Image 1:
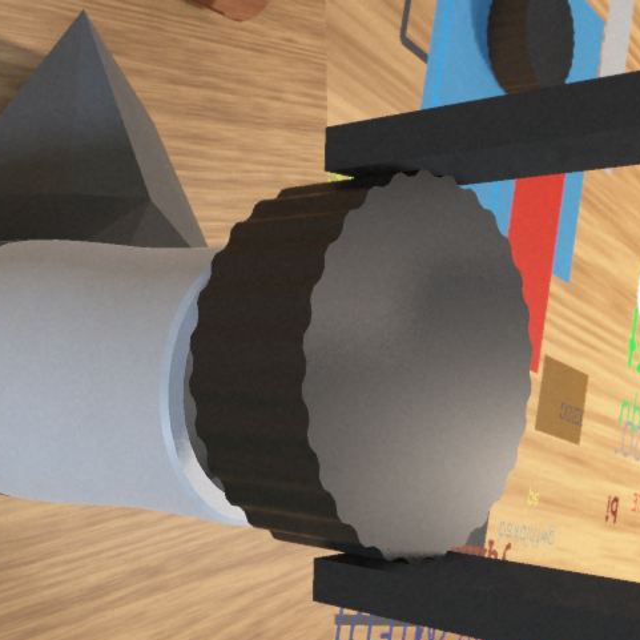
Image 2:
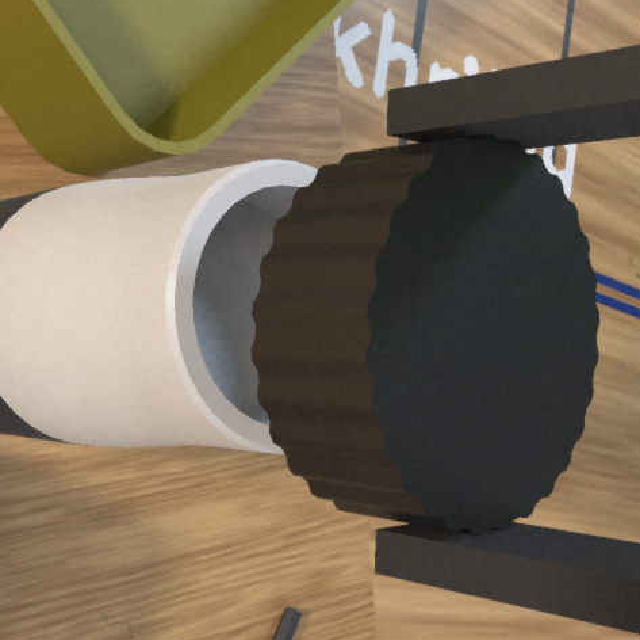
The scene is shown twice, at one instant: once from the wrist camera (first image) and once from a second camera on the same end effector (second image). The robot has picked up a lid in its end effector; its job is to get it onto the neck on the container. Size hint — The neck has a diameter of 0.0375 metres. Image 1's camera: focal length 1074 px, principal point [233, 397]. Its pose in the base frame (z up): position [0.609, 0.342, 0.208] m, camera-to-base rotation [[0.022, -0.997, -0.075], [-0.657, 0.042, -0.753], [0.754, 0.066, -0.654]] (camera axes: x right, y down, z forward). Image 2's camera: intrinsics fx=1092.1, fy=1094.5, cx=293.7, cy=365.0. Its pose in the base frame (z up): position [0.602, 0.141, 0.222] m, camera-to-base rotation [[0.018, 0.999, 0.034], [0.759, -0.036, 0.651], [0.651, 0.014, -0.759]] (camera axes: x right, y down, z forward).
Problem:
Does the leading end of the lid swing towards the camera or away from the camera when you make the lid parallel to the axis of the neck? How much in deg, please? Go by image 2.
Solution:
away, 4°
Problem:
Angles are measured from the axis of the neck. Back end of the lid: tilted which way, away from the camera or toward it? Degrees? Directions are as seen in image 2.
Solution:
Away from the camera, 4°
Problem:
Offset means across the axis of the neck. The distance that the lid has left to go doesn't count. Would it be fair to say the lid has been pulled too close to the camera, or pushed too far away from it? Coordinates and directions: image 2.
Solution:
pushed
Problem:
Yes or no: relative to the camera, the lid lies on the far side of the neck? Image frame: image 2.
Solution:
Yes
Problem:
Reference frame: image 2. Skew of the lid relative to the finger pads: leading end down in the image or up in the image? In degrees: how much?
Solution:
0°
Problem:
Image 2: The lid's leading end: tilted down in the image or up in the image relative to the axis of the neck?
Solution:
up
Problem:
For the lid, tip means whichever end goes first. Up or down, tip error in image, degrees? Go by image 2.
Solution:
Up 2°
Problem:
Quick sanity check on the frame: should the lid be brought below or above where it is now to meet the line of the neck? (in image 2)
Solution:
Above
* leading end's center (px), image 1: [320, 365]
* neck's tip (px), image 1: [262, 387]
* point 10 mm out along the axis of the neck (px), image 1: [323, 391]
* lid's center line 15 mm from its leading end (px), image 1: [421, 368]
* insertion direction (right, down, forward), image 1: [-0.75, -0.07, 0.65]
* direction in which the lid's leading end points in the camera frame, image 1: [-0.70, -0.04, 0.71]
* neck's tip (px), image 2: [291, 307]
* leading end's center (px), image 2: [384, 333]
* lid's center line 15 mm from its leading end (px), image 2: [487, 336]
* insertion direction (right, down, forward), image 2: [-0.65, -0.01, 0.76]
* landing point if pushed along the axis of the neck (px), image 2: [315, 334]
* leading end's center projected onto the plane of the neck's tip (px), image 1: [243, 361]
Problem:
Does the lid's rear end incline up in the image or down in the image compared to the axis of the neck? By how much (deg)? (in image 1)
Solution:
up, 1°
